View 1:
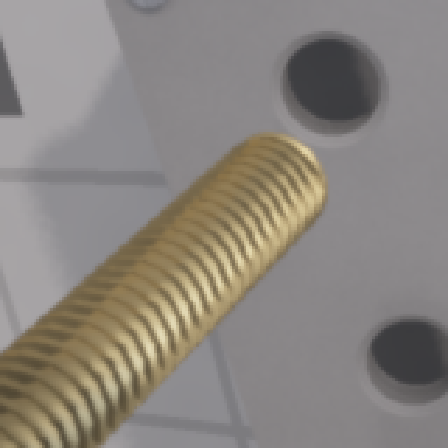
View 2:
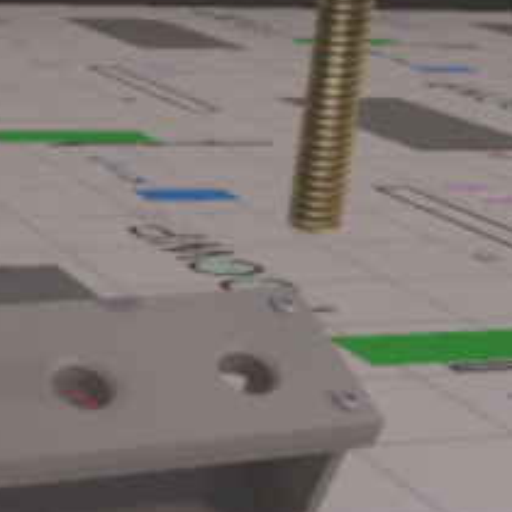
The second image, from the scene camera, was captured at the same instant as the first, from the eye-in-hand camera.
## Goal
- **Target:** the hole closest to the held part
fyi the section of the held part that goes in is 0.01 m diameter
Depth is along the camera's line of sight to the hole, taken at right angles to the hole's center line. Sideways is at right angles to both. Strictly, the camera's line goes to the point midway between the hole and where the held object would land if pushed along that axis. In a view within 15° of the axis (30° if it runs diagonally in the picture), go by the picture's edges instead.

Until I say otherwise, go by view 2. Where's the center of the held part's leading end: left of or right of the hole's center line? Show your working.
Tip at [313, 224], hole at [247, 368]
Gap along the axis ≈ 35.4 mm
Pushed straight in, it lands at [251, 368]
Its miss has a component of 3.8 px right
Scale that way ≈ 5.48 px/mm
Offset = 3.8 / 5.48 = 0.7 mm
So: Right
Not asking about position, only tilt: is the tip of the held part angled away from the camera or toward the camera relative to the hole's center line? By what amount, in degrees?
12° toward
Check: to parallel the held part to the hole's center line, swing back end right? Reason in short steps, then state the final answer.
Tip at [313, 224]
30 mm back along its center line: [337, 64]
If it were straight, that would be at [371, 89]
The difference has a component of 41.3 px left
At about 5.98 px/mm, that's 41.3 / 5.98 = 6.9 mm
Its back end leans asin(6.9 / 30) = 13° that way, so its tip points right
So: Yes
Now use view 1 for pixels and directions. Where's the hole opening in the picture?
[329, 90]
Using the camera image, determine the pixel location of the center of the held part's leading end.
[280, 179]
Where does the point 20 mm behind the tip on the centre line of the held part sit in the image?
[178, 278]
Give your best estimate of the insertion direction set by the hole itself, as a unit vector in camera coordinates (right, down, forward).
[0.03, -0.38, 0.93]
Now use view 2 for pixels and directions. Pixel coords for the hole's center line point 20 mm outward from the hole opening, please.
[281, 289]
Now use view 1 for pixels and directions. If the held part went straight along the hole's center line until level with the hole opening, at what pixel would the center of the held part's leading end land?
[326, 82]
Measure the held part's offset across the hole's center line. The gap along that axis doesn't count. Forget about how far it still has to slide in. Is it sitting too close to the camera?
Yes
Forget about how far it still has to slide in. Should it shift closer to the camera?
No
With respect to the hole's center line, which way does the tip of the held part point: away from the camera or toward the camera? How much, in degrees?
13° toward
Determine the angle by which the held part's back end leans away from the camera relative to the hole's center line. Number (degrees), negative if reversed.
13
